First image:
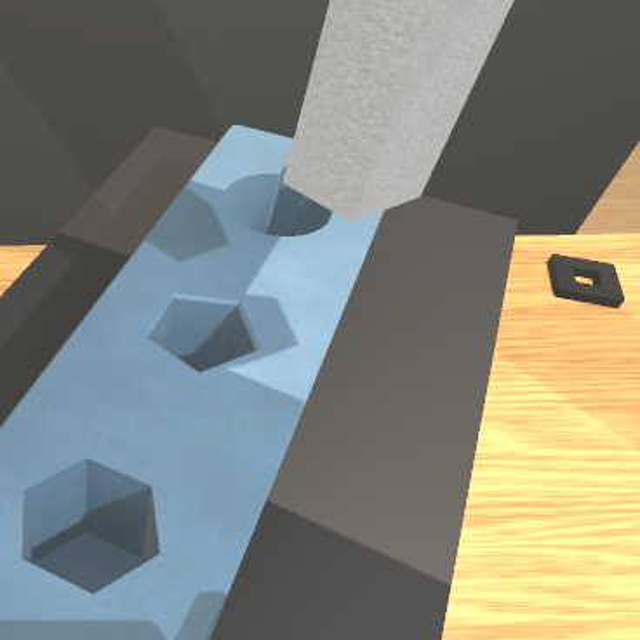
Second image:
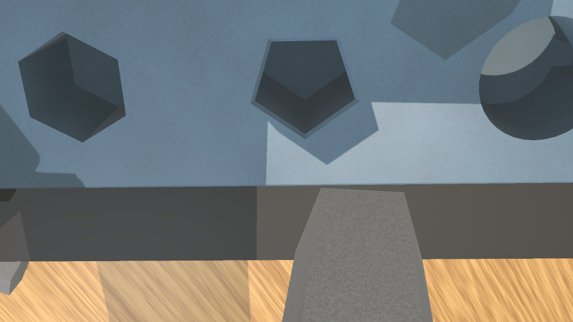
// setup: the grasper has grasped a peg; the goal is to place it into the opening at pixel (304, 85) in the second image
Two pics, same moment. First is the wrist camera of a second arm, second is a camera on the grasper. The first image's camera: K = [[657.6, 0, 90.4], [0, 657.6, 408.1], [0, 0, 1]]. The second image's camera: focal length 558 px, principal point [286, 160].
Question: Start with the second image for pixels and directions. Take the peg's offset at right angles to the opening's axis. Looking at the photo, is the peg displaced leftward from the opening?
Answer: No

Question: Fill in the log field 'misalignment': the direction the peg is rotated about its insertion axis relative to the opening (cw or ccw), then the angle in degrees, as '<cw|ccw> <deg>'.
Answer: cw 2

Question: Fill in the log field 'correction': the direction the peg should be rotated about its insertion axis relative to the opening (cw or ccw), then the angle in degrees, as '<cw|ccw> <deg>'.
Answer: ccw 2

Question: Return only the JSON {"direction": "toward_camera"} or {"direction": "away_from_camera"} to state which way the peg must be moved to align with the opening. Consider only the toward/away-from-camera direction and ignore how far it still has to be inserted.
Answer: {"direction": "toward_camera"}

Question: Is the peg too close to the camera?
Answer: No.

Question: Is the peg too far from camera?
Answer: Yes

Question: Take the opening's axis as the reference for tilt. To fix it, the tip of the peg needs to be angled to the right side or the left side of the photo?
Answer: It needs to be angled to the left side.

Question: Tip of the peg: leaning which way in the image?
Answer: Right
